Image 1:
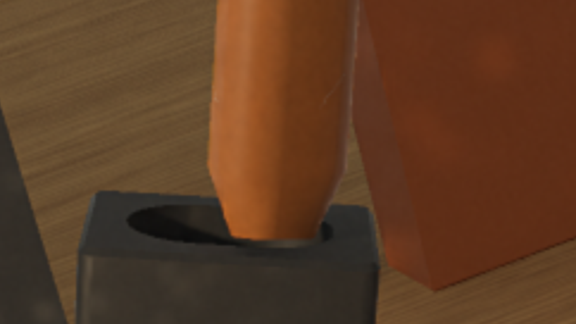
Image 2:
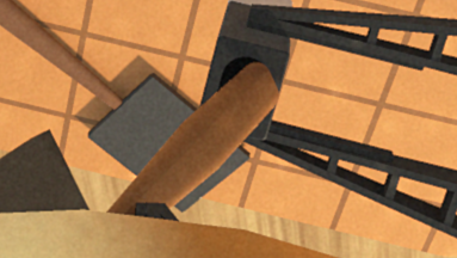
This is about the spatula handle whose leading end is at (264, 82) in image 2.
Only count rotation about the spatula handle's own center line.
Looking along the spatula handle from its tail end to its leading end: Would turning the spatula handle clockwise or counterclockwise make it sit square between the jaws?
clockwise
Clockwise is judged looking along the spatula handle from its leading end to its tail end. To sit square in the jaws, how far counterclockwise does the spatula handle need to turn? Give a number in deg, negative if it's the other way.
30
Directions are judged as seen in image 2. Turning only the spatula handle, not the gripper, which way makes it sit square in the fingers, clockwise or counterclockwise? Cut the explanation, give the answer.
clockwise
